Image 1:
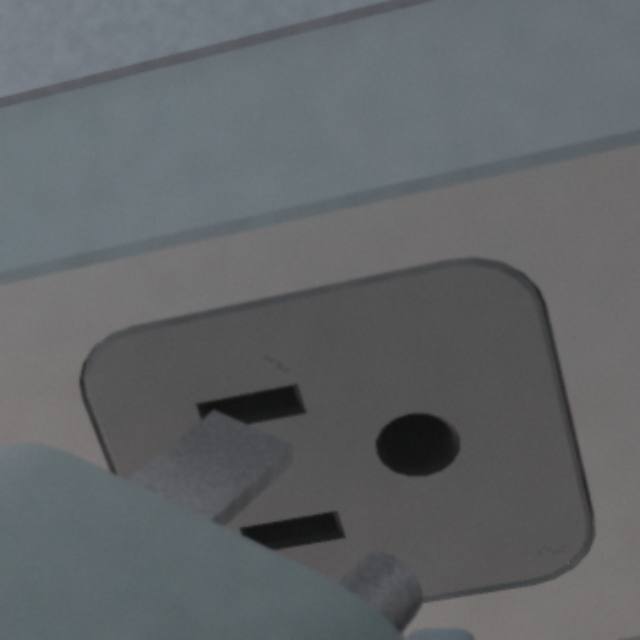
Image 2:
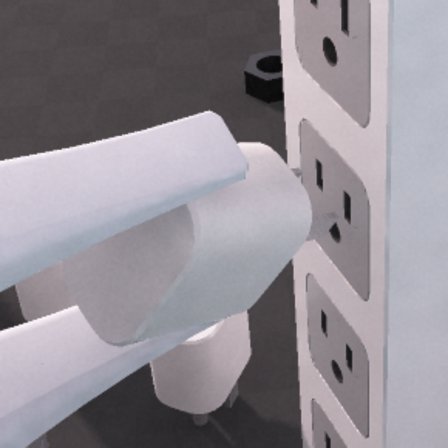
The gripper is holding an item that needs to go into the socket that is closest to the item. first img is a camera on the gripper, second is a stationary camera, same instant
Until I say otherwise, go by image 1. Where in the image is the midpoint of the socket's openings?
(339, 459)
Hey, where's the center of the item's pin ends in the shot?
(310, 545)
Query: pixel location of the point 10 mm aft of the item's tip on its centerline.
(241, 617)
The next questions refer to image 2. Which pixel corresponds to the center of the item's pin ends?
(297, 219)
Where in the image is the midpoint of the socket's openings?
(333, 209)
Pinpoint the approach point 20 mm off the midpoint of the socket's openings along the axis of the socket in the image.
(249, 239)
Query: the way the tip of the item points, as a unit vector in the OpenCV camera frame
[0.59, 0.00, 0.81]
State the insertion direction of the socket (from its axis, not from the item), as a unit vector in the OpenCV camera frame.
[0.89, -0.27, 0.37]
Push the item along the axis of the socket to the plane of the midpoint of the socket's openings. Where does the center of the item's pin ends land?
(337, 204)
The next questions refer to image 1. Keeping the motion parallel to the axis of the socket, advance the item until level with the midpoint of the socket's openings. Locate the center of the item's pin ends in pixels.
(297, 446)
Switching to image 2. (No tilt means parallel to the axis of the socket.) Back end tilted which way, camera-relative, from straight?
Toward the camera.
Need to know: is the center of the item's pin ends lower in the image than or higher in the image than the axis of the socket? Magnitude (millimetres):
higher, 1 mm
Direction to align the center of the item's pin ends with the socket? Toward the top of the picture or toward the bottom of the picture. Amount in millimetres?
down, 1 mm
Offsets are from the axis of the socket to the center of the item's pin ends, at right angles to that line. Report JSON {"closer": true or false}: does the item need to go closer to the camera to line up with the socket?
{"closer": false}
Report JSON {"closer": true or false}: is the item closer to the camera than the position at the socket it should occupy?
{"closer": true}
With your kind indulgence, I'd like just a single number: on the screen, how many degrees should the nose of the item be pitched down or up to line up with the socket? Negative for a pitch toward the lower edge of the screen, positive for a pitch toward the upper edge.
+6°
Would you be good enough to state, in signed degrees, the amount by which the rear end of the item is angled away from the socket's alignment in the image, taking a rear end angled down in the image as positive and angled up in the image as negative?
-6°
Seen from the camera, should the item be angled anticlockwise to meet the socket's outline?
Yes
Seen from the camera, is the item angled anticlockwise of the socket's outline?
No
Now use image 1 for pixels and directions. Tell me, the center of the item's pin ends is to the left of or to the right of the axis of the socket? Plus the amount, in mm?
left, 3 mm
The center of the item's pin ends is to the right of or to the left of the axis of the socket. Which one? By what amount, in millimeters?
left, 3 mm
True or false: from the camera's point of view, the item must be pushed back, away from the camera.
True
